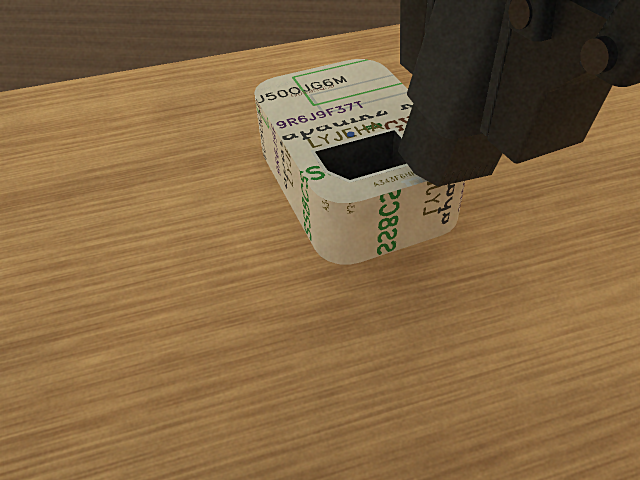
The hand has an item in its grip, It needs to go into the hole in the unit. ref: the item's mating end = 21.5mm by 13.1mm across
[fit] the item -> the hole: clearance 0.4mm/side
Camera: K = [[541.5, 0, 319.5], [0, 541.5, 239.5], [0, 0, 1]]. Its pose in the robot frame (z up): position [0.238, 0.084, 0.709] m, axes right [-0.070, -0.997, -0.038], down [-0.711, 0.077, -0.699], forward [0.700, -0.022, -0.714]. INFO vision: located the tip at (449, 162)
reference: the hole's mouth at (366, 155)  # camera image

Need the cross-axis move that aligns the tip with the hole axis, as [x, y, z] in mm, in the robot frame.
[7.6, 18.5, 0.0]
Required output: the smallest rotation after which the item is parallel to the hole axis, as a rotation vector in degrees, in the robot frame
[-10, 5, 0]
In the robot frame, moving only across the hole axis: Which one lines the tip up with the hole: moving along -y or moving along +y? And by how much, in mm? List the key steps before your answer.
Move right ≈ -19.8 mm, along [-0.24, -0.97, 0.00]
Move to the far side ≈ 3.0 mm, along [0.97, -0.24, 0.00]
y: -19.8 × -0.97 + 3.0 × -0.24 = 18.5 mm
So: +y, 18.5 mm
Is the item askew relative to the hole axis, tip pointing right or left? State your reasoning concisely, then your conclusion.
Tip at (449, 162)
20 mm back along its center line: (481, 90)
If it were straight, that would be at (462, 85)
The difference has a component of 18.6 px right
At about 4.95 px/mm, that's 18.6 / 4.95 = 3.8 mm
Its back end leans asin(3.8 / 20) = 11° that way, so its tip points left
So: left
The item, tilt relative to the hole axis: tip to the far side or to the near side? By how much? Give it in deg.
far side, 2°
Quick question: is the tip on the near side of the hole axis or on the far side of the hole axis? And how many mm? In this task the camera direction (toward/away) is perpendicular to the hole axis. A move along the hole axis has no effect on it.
near side, 3.0 mm
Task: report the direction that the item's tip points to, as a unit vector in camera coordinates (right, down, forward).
[-0.14, 0.64, 0.75]
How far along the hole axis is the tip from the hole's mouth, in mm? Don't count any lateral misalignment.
2.0 mm
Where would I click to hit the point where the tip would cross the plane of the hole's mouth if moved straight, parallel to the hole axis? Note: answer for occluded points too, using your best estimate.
(448, 169)
